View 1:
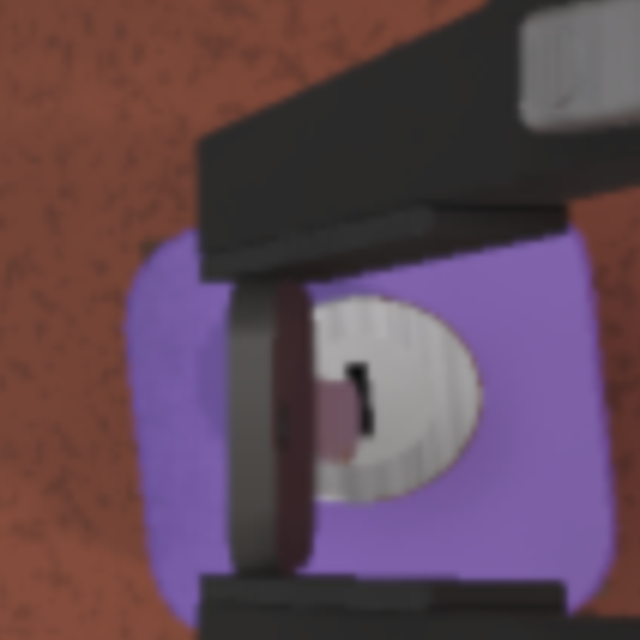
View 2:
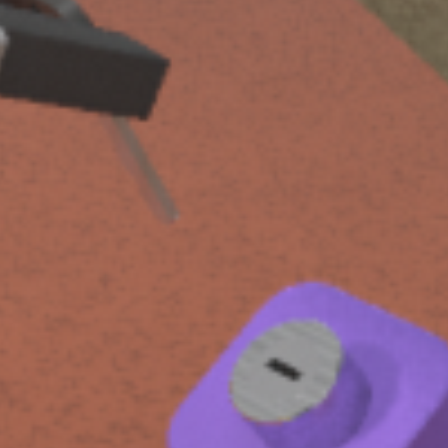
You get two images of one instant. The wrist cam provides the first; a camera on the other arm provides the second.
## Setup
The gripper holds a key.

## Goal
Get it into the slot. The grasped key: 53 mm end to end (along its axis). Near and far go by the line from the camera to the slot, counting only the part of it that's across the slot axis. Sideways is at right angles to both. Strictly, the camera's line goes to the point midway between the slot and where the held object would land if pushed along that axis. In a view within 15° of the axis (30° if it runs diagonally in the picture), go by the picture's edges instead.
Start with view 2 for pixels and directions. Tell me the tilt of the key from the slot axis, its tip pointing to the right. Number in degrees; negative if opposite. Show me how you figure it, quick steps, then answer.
Tip at (168, 220)
30 mm back along its center line: (95, 93)
If it were straight, that would be at (77, 102)
The difference has a component of 19.5 px to the right
At about 6.47 px/mm, that's 19.5 / 6.47 = 3.0 mm
Its tail end leans asin(3.0 / 30) = 6° that way, so its tip points to the left
Answer: -6
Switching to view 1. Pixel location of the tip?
(347, 427)
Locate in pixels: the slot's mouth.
(359, 400)
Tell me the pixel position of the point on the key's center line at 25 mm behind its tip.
(307, 427)
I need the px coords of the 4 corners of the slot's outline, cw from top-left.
(344, 364), (367, 361), (375, 436), (352, 439)
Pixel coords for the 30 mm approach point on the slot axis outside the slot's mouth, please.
(353, 410)
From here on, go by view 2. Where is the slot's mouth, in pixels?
(284, 369)
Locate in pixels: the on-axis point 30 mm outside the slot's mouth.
(208, 272)
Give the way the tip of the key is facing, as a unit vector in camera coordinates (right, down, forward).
[0.35, 0.69, 0.63]
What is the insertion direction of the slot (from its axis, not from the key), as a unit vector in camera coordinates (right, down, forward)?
[0.44, 0.65, 0.62]
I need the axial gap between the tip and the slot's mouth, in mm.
43.6
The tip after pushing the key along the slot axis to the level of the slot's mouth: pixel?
(281, 366)
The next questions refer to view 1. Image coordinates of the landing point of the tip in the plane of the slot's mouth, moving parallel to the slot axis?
(357, 409)
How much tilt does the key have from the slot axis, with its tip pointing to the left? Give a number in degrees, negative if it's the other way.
-5
